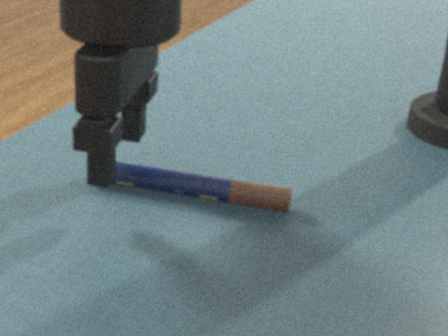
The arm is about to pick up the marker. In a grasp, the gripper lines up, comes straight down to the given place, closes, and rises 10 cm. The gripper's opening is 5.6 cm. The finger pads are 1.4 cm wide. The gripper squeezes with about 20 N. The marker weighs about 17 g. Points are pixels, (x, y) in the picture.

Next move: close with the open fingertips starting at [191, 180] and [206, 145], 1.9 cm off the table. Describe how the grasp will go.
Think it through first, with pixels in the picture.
Way in: clear.
Between the pads: nothing. They close 0.3 cm short of it.
Answer: The fingers miss it, and close on air.
